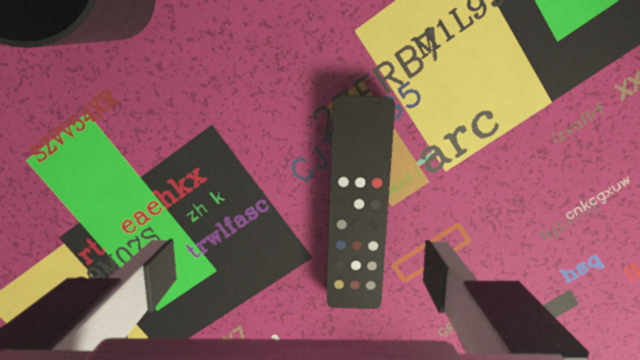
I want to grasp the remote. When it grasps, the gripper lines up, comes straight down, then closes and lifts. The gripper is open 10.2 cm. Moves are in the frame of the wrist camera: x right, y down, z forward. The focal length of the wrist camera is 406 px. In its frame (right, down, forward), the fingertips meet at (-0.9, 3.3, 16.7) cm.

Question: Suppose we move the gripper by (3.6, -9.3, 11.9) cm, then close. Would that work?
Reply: Yes.
